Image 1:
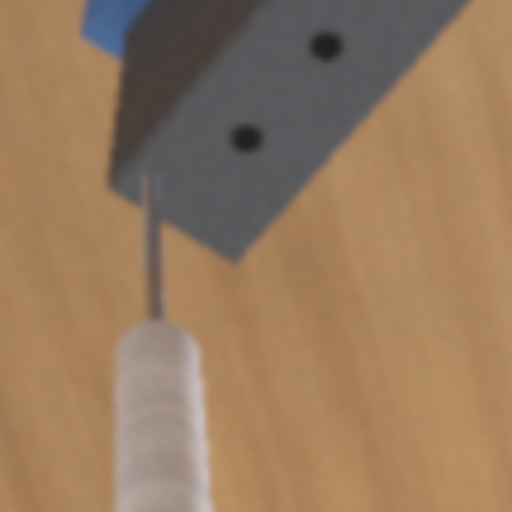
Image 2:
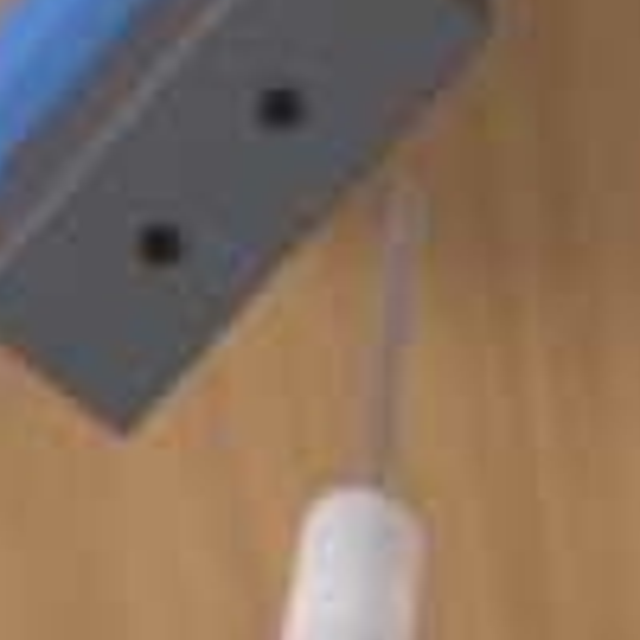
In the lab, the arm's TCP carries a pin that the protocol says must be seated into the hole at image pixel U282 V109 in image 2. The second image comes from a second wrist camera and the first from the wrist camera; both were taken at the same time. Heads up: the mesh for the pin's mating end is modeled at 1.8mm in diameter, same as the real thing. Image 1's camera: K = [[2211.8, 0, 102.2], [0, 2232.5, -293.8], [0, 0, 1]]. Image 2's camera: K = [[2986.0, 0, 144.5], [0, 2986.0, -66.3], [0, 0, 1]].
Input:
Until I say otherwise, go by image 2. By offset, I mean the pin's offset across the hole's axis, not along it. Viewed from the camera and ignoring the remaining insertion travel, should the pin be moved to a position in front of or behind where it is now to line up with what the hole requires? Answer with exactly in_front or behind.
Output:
in_front

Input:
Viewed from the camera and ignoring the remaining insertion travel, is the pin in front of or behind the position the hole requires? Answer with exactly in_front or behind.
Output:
behind

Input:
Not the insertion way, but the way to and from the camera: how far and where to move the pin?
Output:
2 mm closer to the camera

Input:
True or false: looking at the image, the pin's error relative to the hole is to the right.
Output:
True

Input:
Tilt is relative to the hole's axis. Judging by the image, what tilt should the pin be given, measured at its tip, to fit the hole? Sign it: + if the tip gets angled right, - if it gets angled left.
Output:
-6°

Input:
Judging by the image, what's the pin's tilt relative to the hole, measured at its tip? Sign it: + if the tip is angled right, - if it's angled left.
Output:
6°

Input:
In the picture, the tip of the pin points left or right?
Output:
right

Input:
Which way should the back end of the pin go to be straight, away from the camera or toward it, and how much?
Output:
Toward the camera, 13 degrees.

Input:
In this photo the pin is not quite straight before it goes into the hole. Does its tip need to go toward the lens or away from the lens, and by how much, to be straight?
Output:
Away from the lens, 13°

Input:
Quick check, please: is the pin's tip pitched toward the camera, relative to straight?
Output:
Yes
